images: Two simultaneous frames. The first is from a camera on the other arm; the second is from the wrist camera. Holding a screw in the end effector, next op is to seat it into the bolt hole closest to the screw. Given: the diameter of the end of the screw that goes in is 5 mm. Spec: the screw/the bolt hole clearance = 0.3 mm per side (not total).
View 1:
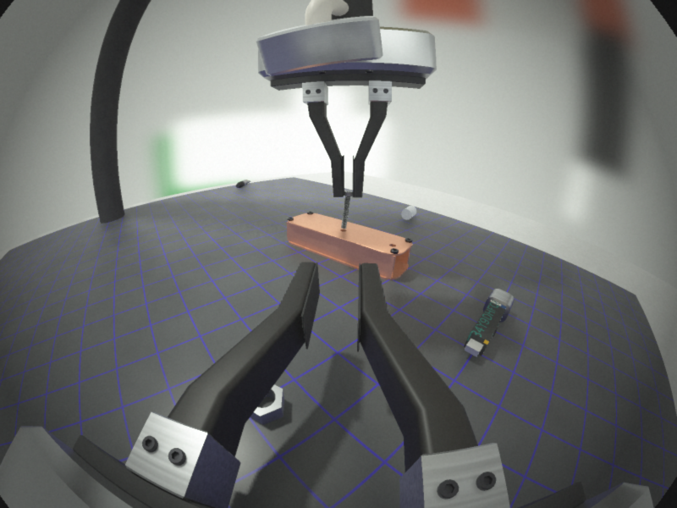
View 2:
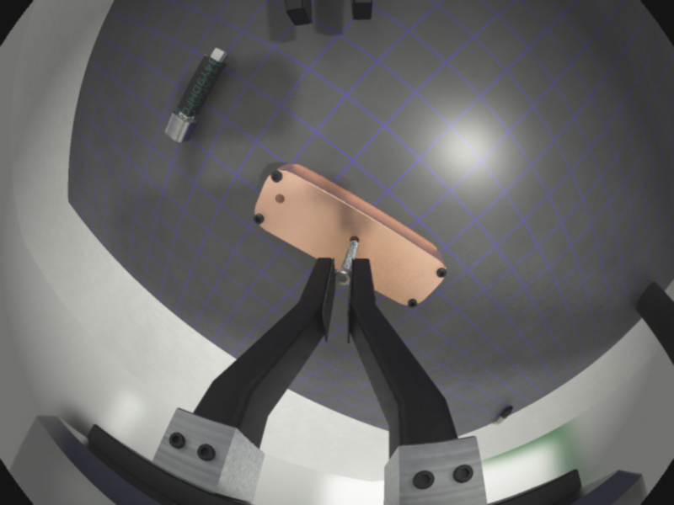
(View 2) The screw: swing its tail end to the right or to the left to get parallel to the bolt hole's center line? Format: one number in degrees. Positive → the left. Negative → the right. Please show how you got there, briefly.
Tip at (354, 244)
30 mm back along its center line: (344, 274)
If it were straight, that would be at (348, 274)
The difference has a component of 4.7 px to the left
At about 2.17 px/mm, that's 4.7 / 2.17 = 2.2 mm
Its tail end leans asin(2.2 / 30) = 4° that way, so its tip points to the right
So: -4
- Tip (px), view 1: (343, 228)
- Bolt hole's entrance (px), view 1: (343, 230)
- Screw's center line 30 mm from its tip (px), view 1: (348, 195)
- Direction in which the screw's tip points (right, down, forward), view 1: [-0.11, 0.89, 0.44]
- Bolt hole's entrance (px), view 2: (354, 240)
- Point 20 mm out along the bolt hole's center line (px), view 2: (351, 258)
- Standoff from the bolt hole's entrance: 1.5 mm
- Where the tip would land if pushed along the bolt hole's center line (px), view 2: (354, 243)
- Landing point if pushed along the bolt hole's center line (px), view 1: (343, 229)
